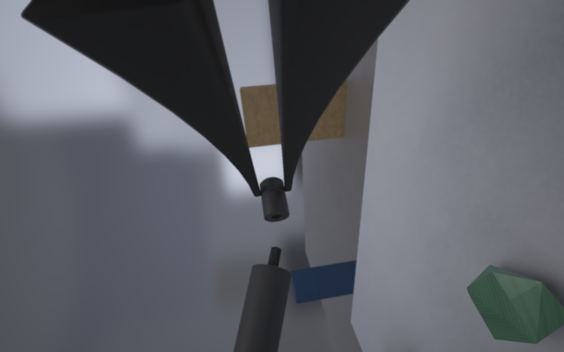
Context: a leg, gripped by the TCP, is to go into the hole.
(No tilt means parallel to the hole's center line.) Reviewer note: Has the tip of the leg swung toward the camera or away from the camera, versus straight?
The tip has swung 8° away from the camera.
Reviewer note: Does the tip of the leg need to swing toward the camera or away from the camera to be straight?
The tip needs to swing 8° toward the camera.
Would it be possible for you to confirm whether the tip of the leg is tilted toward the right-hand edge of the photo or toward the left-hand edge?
It is tilted toward the right-hand edge.
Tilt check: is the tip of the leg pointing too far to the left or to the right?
right
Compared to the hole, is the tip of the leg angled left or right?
Right.
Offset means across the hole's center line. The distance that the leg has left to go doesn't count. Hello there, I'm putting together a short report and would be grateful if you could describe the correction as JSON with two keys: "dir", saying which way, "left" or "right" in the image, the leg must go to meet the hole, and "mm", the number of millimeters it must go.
{"dir": "right", "mm": 3.1}
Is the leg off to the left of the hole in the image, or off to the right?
It's off to the left.
